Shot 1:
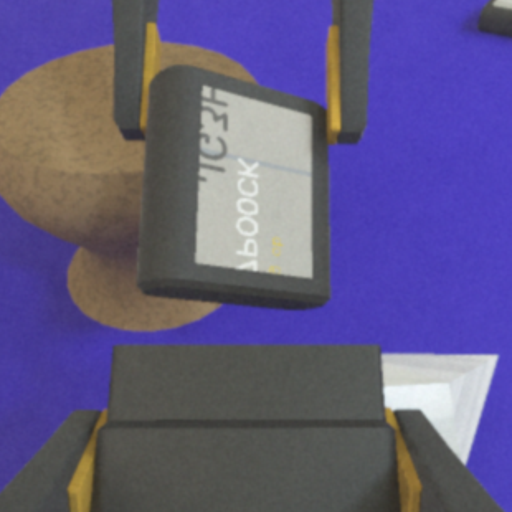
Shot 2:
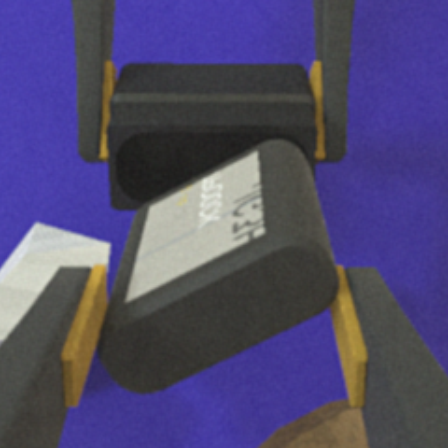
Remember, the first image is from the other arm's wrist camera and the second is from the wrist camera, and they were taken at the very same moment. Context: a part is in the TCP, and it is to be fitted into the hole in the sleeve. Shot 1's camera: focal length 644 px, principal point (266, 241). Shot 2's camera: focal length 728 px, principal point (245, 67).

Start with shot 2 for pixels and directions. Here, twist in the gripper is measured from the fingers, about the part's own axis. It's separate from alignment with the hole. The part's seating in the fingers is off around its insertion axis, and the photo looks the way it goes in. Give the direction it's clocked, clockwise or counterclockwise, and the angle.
counterclockwise, 29°

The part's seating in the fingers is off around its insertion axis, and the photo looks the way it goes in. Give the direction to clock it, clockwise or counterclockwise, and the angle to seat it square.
clockwise, 29°

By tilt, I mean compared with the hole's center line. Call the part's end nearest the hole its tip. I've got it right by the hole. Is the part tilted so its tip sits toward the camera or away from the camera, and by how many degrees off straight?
Tip away from the camera, 7°

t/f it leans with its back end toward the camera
true

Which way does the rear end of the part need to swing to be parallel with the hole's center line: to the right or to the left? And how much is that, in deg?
right, 1°

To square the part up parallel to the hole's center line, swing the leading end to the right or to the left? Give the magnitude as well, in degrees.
left, 1°
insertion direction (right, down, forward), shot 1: [0.00, 0.93, -0.37]

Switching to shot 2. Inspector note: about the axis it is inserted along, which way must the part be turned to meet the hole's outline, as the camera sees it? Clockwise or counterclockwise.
clockwise

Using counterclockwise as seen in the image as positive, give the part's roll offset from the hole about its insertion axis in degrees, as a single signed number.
29
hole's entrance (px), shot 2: (212, 168)
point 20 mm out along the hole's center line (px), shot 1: (248, 268)
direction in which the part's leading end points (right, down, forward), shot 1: [-0.01, 0.97, -0.25]
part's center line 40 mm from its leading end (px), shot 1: (241, 131)
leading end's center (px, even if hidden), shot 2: (221, 199)
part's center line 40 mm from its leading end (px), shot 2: (217, 292)

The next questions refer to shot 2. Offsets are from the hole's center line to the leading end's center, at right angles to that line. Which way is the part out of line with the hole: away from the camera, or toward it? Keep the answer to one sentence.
It is out of line away from the camera.

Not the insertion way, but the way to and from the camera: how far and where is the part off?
1.0 mm too far from the camera
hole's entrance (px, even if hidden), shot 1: (247, 357)
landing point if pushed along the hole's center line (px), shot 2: (221, 172)
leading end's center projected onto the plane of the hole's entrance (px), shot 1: (236, 358)
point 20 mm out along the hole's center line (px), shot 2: (211, 212)
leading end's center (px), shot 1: (237, 299)

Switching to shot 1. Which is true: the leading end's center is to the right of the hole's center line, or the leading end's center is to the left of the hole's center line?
left

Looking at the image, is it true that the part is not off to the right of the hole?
Yes

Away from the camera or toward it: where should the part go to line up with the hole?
Toward it

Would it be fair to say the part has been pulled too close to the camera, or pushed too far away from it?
pushed
